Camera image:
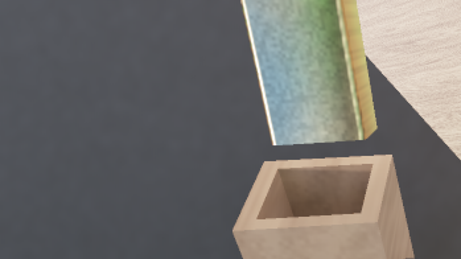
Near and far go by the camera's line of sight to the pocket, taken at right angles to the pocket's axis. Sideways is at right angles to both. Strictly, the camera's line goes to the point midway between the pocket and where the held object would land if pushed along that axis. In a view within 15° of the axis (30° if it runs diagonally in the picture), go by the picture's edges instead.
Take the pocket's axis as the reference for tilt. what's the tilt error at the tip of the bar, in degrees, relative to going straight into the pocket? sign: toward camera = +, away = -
+18°

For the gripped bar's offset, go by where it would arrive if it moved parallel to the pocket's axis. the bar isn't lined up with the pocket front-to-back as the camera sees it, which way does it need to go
back, away from the camera

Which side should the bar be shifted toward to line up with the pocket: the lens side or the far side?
the far side

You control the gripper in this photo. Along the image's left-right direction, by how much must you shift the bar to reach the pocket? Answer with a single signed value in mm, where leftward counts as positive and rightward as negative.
+2.7 mm

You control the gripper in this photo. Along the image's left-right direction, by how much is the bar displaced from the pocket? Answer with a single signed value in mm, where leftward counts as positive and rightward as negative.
-2.7 mm

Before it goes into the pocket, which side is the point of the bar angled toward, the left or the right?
It's angled toward the left.
